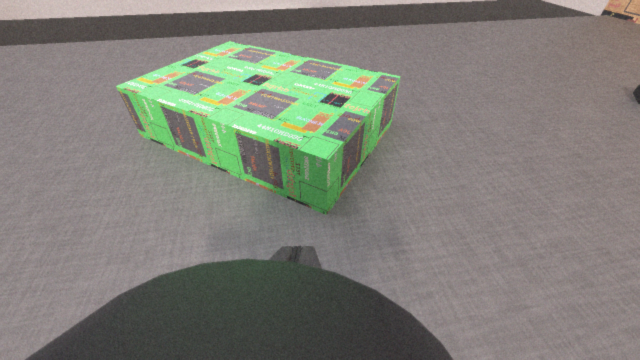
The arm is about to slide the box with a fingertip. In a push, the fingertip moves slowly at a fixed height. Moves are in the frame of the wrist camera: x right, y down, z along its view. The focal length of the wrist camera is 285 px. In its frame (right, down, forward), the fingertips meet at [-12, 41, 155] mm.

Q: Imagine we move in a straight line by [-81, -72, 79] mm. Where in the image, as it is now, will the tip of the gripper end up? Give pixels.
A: [207, 141]

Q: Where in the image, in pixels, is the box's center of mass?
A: [266, 107]

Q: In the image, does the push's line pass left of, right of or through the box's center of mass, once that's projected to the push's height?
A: Left of it

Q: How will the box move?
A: It slides, and turns clockwise by about 10° (seen from above).

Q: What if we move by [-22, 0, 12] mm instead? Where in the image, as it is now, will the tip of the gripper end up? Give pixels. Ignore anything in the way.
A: [262, 250]
